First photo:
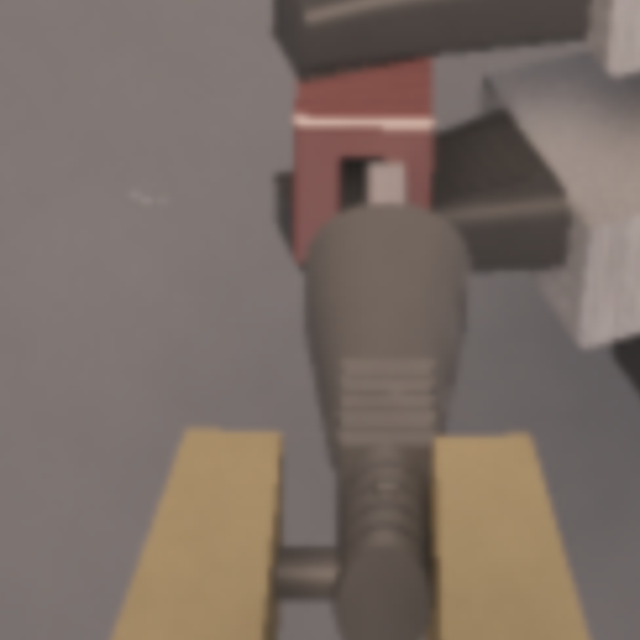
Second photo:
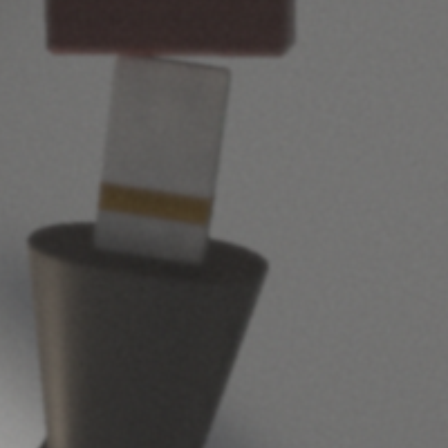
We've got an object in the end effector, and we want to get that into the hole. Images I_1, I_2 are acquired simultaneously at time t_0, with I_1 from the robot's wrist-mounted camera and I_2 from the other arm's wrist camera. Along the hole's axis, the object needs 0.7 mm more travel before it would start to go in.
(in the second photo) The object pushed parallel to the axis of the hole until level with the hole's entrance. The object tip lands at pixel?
[175, 52]
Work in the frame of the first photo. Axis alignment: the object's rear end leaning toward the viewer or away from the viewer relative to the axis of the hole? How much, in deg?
8.2° toward
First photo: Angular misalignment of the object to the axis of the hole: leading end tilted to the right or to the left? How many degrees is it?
0.1° left
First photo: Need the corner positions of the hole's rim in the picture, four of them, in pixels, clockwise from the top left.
[338, 155], [387, 156], [384, 236], [337, 235]
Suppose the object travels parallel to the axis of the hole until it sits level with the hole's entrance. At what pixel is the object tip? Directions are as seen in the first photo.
[386, 196]
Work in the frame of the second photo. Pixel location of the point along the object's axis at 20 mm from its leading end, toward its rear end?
[143, 306]
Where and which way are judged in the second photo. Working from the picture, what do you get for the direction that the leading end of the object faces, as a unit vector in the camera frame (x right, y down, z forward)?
[0.15, -0.97, -0.16]
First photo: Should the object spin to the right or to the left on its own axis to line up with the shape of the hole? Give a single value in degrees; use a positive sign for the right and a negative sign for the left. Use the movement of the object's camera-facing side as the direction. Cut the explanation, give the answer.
0.0
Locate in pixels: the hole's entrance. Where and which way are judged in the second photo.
[180, 51]
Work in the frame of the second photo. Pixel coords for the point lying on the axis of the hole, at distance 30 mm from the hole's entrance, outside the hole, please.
[185, 407]
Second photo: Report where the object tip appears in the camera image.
[175, 61]
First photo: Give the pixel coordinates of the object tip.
[386, 201]
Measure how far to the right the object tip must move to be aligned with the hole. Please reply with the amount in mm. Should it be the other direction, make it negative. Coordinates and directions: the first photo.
-2.2
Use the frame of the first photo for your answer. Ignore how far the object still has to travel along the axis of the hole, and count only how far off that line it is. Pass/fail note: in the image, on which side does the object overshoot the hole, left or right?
Right
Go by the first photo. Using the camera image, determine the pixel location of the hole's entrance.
[361, 196]
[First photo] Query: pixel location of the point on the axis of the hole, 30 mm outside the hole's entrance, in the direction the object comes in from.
[354, 434]
